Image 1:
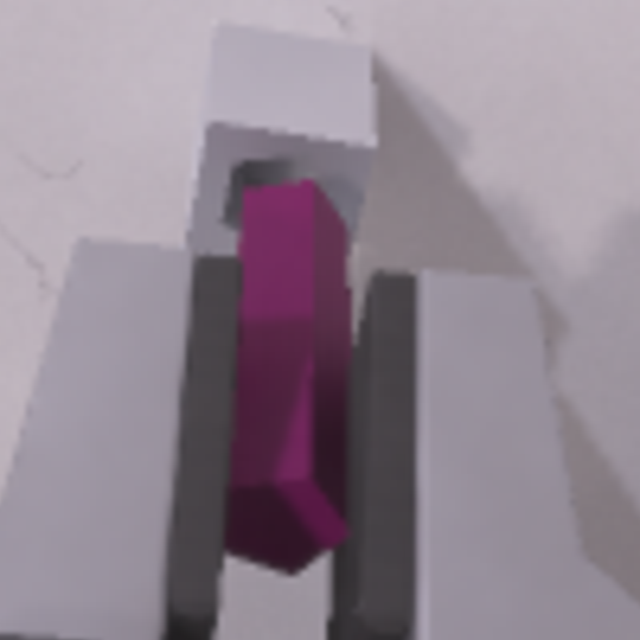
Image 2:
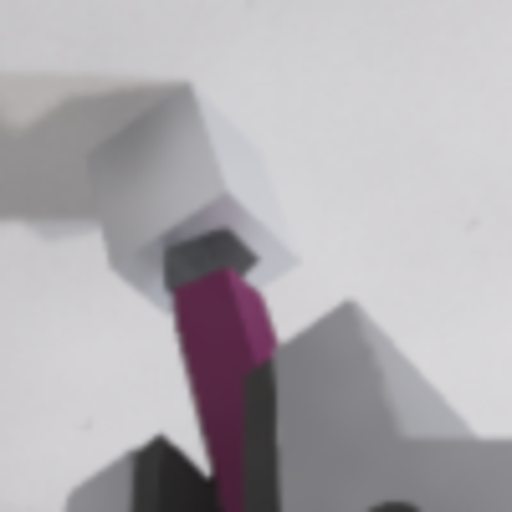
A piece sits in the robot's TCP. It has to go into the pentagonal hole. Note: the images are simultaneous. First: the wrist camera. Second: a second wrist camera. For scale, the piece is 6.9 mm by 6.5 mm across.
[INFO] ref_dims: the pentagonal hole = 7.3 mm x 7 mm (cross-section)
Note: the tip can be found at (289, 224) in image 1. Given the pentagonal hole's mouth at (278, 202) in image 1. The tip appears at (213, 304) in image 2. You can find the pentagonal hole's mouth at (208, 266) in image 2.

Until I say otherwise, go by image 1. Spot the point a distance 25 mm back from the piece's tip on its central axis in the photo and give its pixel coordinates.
(279, 514)
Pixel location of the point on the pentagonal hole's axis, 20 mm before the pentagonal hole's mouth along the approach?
(273, 406)
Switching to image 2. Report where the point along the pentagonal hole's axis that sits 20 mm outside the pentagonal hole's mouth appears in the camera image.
(275, 490)
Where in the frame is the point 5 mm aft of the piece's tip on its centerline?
(227, 355)
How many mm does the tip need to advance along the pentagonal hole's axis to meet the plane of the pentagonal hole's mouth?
3.0 mm
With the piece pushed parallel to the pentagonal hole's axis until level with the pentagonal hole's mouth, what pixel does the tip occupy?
(204, 274)
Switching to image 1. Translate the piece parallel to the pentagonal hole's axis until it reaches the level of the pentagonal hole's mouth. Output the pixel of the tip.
(289, 197)
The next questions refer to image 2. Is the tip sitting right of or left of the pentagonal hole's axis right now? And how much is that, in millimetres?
left, 0.4 mm
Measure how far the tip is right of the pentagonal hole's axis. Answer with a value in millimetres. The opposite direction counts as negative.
-0.4
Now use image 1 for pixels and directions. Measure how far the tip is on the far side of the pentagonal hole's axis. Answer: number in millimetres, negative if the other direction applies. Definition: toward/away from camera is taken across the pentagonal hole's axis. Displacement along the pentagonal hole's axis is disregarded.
-0.4
